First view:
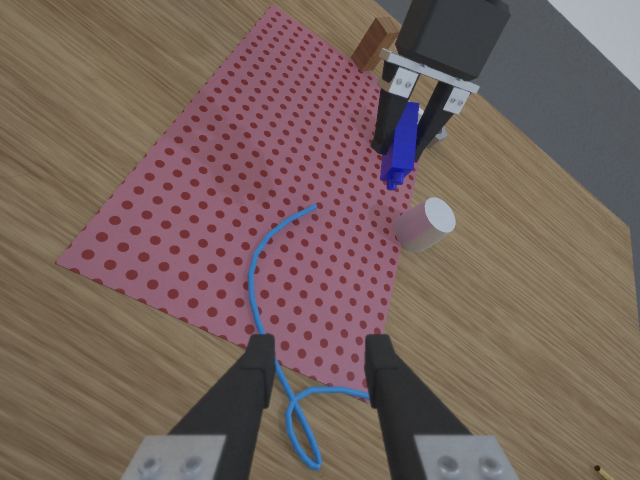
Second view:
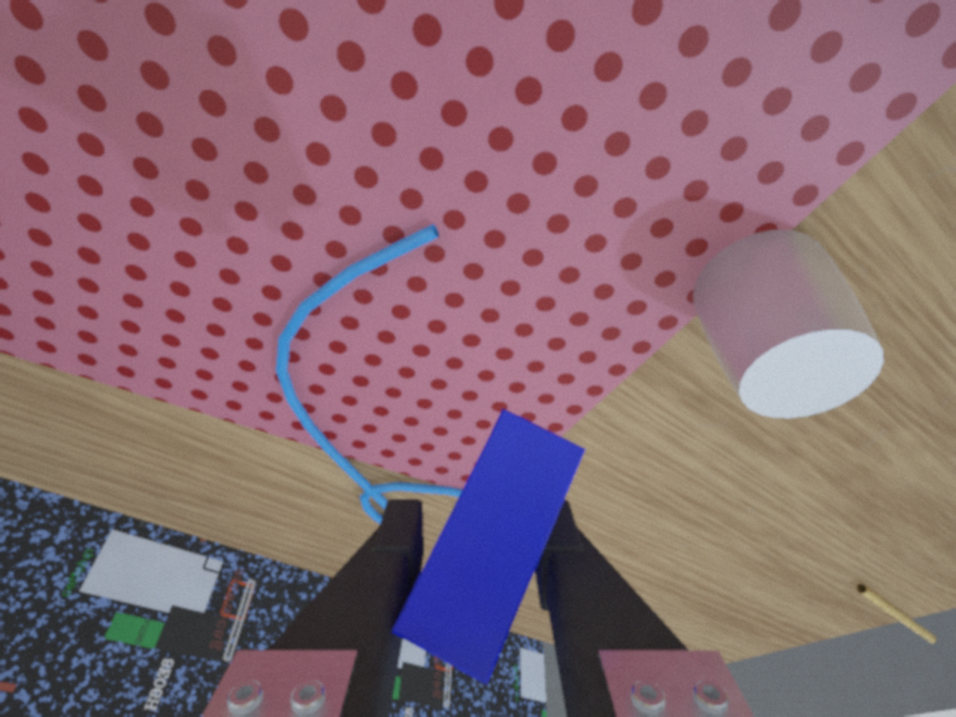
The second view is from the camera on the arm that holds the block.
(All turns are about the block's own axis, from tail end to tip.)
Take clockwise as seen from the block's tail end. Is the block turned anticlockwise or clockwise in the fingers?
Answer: Clockwise

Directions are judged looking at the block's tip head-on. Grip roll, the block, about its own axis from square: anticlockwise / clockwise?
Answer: Anticlockwise
